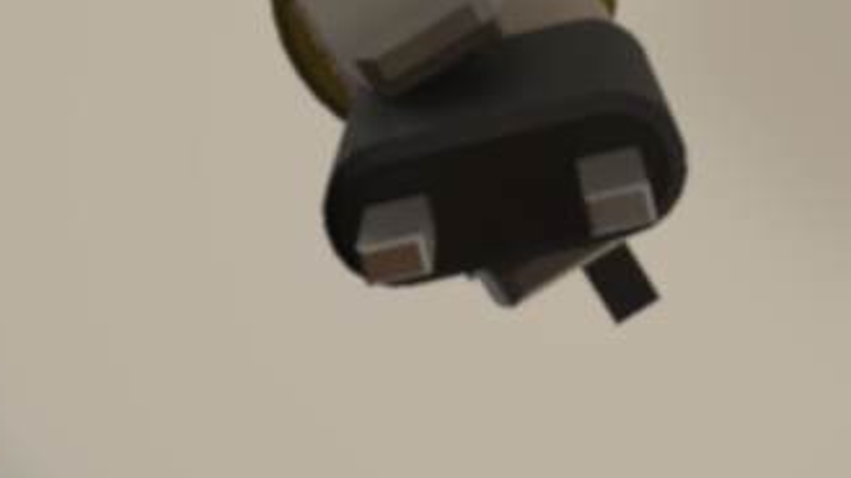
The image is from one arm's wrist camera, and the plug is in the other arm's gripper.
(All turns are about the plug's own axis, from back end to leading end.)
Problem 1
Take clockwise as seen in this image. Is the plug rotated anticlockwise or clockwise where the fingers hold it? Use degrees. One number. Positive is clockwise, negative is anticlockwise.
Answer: 18
